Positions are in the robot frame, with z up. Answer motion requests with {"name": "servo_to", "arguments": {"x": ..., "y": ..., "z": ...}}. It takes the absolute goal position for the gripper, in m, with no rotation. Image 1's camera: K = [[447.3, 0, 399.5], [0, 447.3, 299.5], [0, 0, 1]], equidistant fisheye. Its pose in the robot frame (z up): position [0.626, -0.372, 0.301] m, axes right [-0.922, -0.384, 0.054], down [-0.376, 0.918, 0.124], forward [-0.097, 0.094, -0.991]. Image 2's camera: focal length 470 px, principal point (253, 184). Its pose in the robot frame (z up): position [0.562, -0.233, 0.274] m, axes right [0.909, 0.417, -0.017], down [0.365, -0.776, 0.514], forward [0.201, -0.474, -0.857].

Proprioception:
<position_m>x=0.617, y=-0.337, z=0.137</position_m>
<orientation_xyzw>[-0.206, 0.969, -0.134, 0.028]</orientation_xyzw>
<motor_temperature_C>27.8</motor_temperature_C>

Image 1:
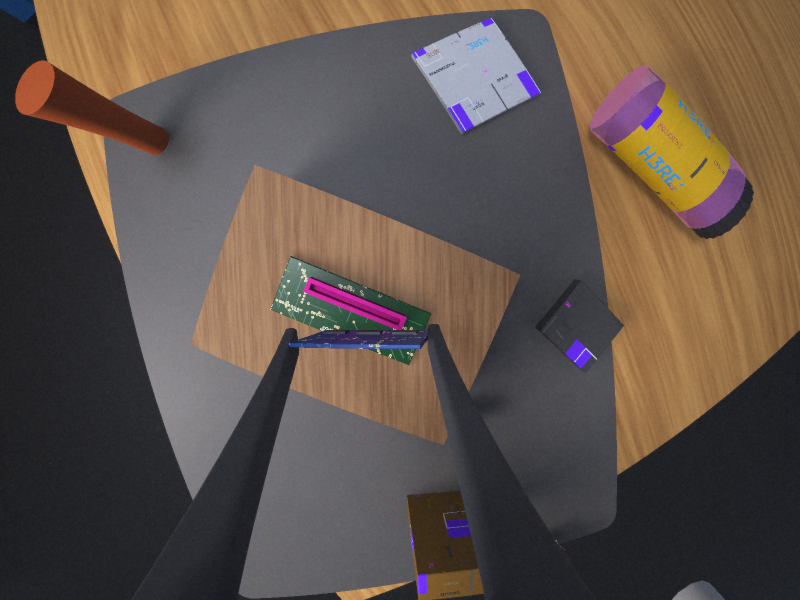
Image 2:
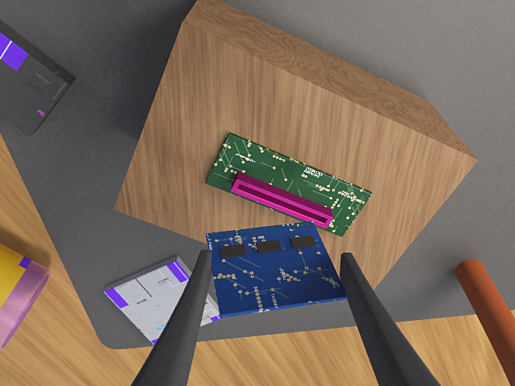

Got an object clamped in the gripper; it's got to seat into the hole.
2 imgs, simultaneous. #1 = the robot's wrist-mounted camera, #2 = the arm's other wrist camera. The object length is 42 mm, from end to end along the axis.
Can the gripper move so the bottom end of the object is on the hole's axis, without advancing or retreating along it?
{"name": "servo_to", "arguments": {"x": 0.630, "y": -0.340, "z": 0.137}}
